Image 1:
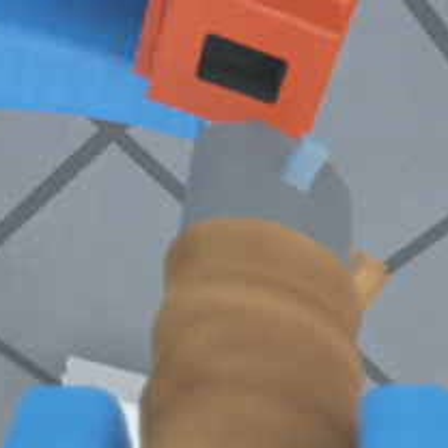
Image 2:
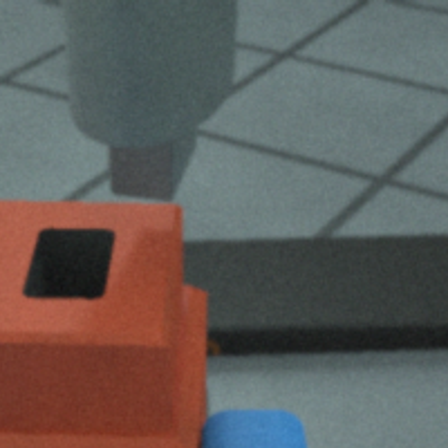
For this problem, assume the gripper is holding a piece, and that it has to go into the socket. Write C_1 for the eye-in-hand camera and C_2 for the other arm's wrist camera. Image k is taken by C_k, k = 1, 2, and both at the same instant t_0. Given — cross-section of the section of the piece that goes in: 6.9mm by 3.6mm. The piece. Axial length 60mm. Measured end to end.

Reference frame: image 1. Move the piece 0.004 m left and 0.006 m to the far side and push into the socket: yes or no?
No. That move goes the wrong way. Turn the piece 10 degrees counterclockwise, as seen from its rear end. Move the piece 0.004 m left and 0.006 m to the near side. Then push it straight in.

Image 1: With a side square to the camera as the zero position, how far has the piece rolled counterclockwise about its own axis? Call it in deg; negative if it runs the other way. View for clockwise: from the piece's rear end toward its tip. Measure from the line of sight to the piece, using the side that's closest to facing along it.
-23
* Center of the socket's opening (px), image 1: [241, 69]
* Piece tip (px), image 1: [277, 148]
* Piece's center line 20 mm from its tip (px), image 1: [266, 277]
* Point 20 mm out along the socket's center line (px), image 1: [233, 190]
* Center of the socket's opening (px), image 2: [70, 262]
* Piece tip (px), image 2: [155, 170]
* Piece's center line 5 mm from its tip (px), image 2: [154, 82]
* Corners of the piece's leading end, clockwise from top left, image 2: [139, 140], [197, 147], [172, 203], [109, 196]
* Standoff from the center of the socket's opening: 0.003 m
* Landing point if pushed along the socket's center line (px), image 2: [156, 222]
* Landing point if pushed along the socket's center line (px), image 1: [277, 131]

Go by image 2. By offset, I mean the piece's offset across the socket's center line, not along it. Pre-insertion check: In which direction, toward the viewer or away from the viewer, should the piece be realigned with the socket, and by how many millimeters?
Toward the viewer, 4 mm

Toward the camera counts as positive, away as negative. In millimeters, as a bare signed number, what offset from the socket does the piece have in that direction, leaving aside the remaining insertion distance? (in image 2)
-4

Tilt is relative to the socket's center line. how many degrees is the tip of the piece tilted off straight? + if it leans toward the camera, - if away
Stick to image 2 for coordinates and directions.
-2°

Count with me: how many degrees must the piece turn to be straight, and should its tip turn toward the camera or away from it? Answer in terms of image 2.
2 degrees, toward the camera.
